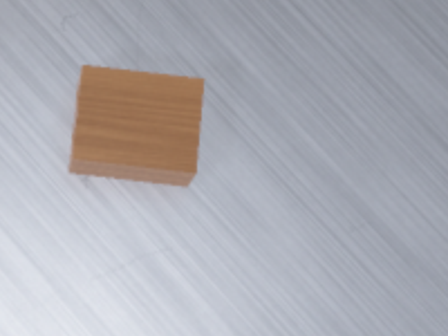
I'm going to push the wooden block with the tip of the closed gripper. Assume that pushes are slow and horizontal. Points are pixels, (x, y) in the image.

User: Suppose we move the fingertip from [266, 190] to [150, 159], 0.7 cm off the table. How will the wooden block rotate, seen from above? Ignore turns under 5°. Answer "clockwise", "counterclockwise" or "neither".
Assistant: clockwise
